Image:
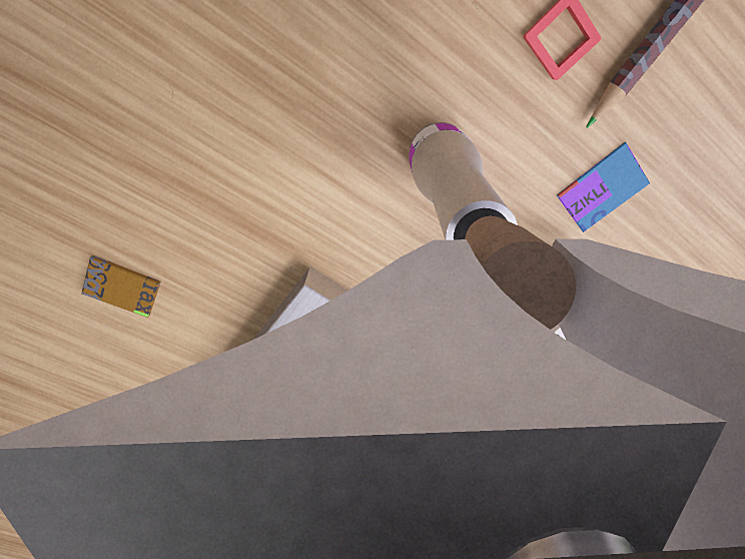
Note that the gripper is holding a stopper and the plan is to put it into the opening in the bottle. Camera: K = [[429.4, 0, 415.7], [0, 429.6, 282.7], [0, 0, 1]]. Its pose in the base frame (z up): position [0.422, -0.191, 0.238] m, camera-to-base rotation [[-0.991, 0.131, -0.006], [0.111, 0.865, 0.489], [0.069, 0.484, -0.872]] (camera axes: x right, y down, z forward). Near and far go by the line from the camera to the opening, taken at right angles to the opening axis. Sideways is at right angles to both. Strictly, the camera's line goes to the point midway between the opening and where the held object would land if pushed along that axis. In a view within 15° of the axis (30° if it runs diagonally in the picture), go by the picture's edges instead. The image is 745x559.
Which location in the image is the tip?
(489, 240)
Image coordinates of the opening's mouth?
(482, 235)
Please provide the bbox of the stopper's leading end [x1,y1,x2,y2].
[465, 216, 514, 264]
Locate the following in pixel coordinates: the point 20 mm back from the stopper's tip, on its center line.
(502, 259)
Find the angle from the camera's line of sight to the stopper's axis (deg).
14 degrees
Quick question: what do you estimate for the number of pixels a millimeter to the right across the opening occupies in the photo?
3.7
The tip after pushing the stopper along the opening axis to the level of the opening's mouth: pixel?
(483, 228)
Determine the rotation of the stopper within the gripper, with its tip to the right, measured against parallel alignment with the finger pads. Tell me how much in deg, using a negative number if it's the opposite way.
+6
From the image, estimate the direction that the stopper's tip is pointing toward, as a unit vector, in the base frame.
[-0.07, 0.22, -0.97]
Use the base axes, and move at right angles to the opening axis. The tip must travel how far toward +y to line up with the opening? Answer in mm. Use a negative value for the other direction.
+2.0
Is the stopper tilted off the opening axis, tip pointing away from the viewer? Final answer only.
Yes
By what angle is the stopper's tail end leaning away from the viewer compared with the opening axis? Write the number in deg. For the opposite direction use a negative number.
-13
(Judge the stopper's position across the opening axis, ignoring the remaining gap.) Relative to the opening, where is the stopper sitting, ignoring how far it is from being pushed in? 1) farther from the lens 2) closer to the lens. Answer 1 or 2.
2
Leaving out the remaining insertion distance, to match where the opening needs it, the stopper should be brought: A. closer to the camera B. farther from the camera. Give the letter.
B
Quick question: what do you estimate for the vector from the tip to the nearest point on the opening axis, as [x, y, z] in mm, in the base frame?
[0.4, 2.0, 0.0]
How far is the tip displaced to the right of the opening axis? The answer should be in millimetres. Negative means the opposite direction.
+1.1
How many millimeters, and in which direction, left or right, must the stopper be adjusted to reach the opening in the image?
1.1 mm, left
